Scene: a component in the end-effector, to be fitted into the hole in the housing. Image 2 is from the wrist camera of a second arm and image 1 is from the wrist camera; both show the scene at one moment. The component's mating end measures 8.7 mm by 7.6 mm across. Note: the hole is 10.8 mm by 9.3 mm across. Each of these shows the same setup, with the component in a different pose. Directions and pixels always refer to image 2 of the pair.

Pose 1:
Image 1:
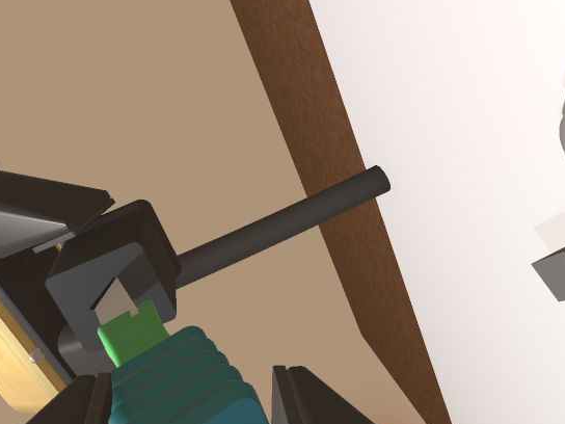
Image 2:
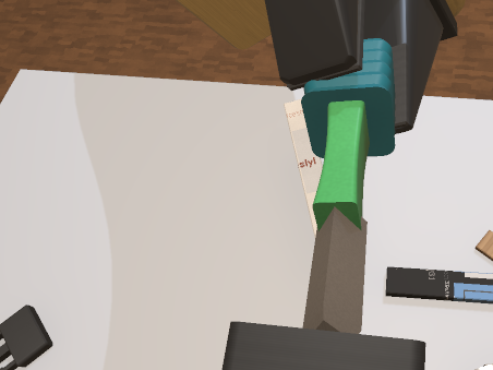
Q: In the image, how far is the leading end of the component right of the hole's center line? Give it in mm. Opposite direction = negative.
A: -1.2

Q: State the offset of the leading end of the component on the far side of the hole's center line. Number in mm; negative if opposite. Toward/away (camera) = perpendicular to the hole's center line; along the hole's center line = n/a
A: 1.3
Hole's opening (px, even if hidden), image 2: (335, 342)

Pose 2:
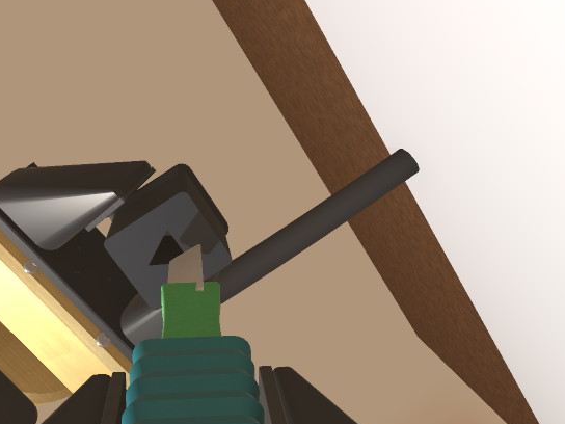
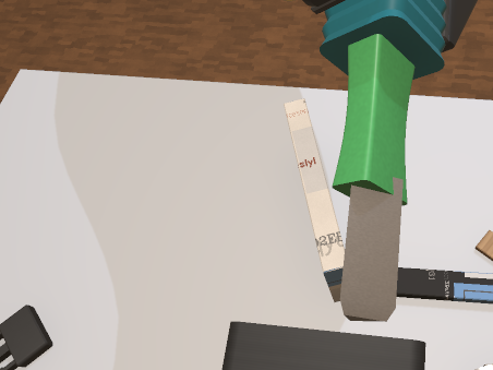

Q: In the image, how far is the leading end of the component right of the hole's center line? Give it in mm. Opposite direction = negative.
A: 3.1

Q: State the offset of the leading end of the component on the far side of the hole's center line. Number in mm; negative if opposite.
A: 4.3
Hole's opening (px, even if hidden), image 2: (335, 342)

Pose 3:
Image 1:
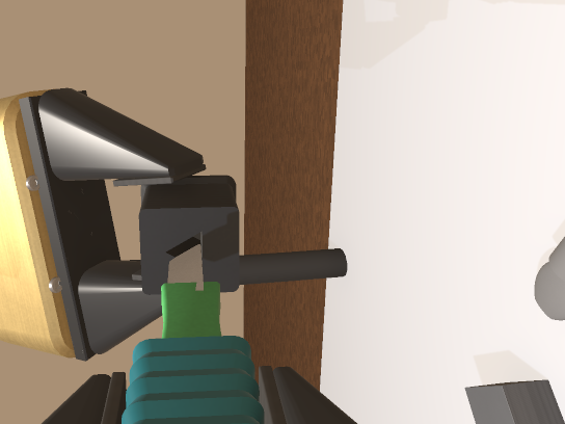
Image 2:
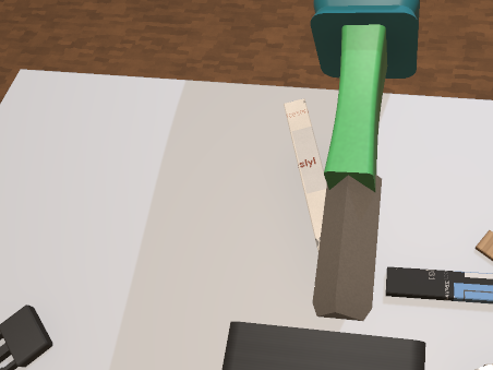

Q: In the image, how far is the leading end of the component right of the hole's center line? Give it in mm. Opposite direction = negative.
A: 0.0

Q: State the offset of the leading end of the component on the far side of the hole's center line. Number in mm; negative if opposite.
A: 0.0
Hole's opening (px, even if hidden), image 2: (335, 342)

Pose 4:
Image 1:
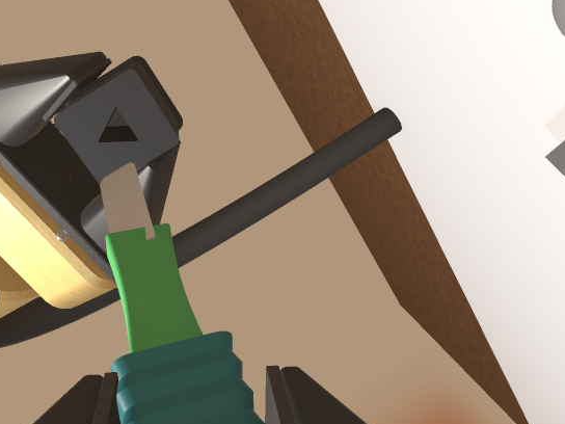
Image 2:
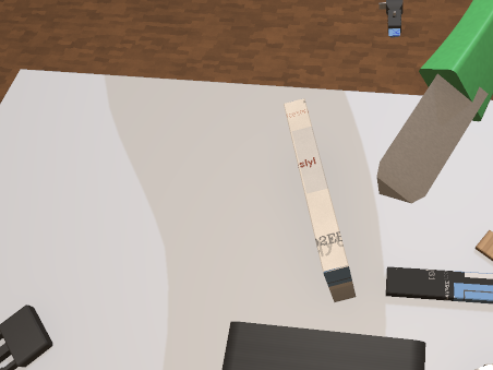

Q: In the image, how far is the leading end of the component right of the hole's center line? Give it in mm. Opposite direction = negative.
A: 5.7

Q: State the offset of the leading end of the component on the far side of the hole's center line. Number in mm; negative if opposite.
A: -0.4
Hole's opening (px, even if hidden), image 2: (335, 342)
